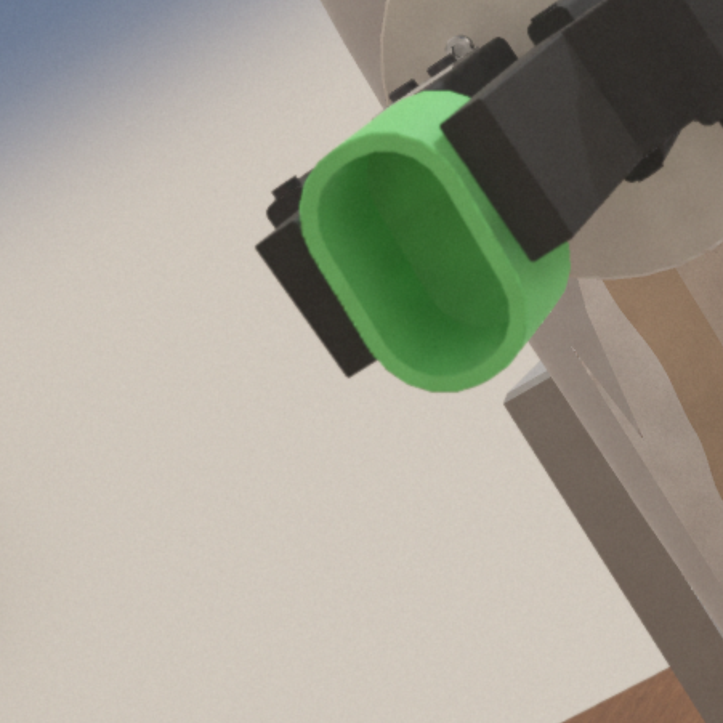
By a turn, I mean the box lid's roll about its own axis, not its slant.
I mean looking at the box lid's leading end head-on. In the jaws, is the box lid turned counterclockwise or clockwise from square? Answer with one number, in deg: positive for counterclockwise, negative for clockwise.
-4
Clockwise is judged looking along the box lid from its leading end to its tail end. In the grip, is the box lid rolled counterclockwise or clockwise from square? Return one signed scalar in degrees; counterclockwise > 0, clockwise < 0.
-4
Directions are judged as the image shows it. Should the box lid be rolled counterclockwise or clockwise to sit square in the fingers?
Counterclockwise
